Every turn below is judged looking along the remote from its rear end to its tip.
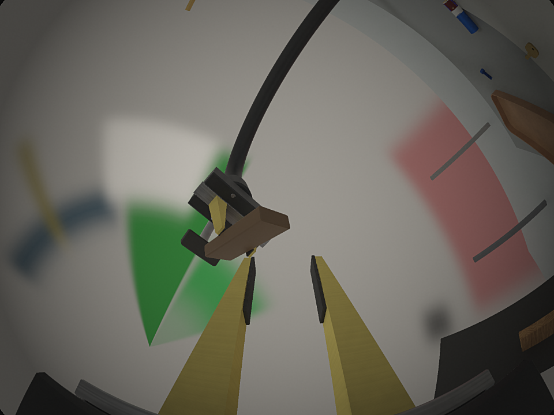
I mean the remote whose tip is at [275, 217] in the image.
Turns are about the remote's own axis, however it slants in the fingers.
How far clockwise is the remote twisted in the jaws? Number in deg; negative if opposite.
27
